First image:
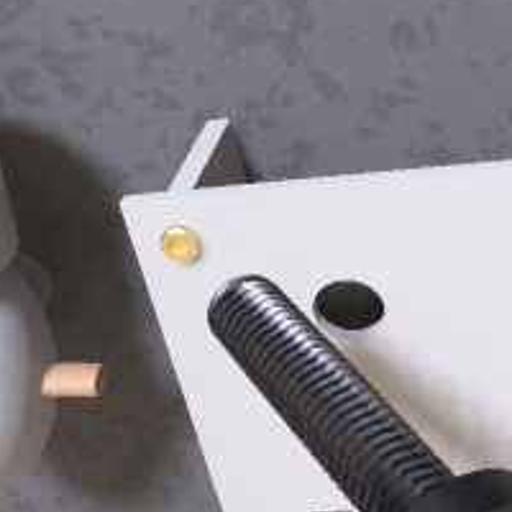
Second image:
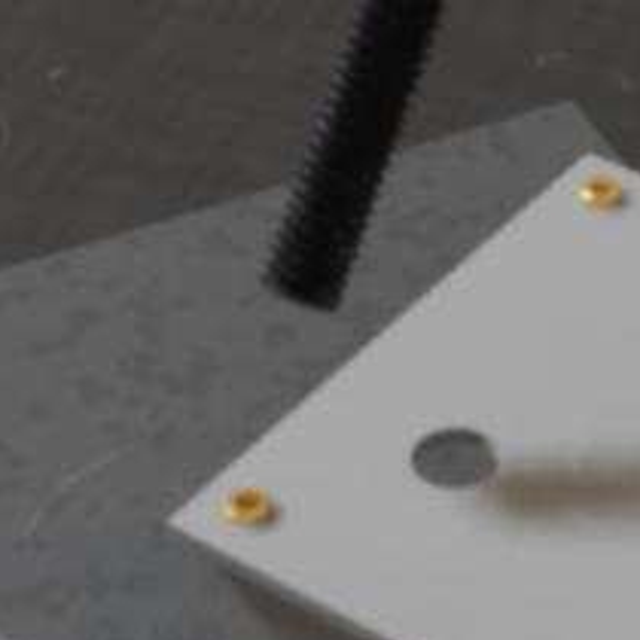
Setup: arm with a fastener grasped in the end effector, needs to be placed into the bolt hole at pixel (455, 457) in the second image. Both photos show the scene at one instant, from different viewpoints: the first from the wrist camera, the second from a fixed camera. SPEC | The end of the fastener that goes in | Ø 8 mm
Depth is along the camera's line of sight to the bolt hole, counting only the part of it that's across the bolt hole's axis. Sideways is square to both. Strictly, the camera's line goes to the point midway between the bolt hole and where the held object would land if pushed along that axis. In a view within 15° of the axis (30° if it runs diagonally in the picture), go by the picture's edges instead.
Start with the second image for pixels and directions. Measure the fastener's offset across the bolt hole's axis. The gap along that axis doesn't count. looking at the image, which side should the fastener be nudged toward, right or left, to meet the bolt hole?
right
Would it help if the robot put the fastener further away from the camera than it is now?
No
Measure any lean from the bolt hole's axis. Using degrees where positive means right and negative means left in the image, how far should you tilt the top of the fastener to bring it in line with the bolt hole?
-24°
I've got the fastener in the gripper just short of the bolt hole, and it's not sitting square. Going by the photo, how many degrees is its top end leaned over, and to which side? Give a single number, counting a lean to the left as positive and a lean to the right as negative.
-24°
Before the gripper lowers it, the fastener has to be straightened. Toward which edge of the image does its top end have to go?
Left
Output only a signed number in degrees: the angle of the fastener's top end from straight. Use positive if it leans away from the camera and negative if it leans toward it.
26
